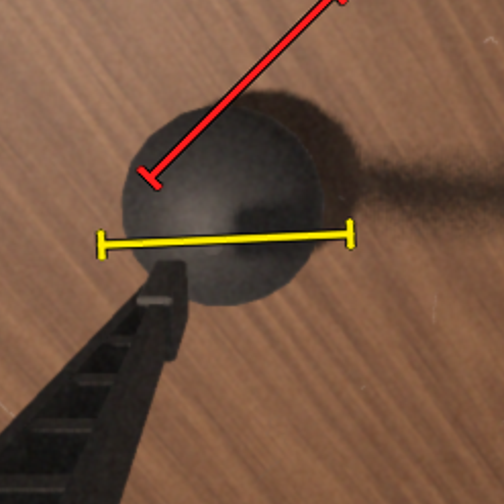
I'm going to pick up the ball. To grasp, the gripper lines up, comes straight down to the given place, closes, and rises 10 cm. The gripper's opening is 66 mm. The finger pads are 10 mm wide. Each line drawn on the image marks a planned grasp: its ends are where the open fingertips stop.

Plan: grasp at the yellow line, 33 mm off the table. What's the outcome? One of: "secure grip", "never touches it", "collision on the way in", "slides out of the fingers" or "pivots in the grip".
secure grip
